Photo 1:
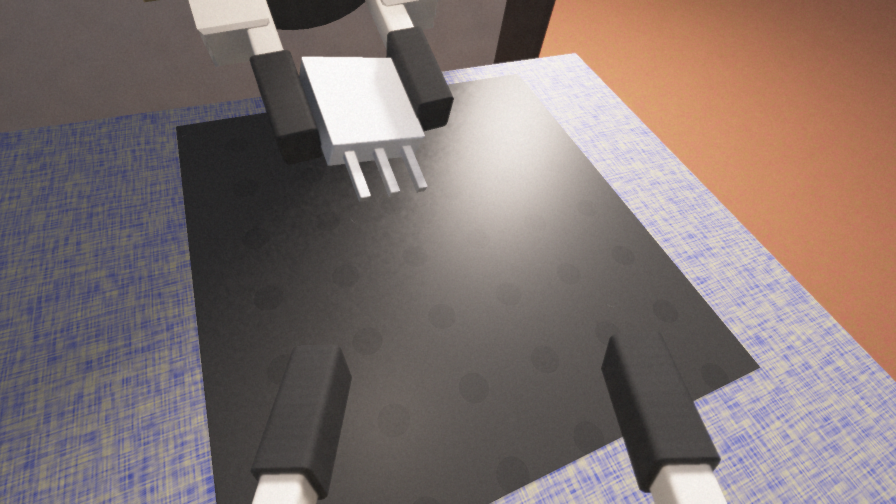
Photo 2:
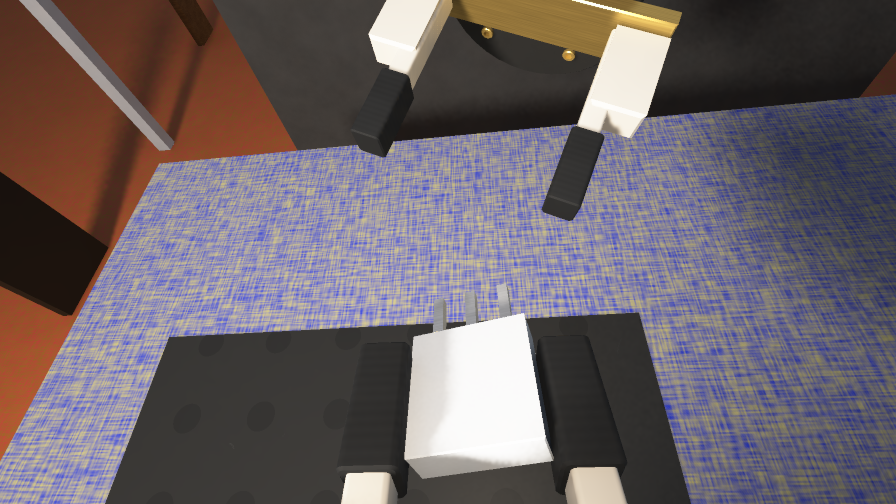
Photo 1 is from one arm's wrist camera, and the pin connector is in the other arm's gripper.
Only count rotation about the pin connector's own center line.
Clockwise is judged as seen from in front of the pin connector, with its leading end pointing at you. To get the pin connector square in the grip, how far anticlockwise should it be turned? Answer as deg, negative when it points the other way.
+15
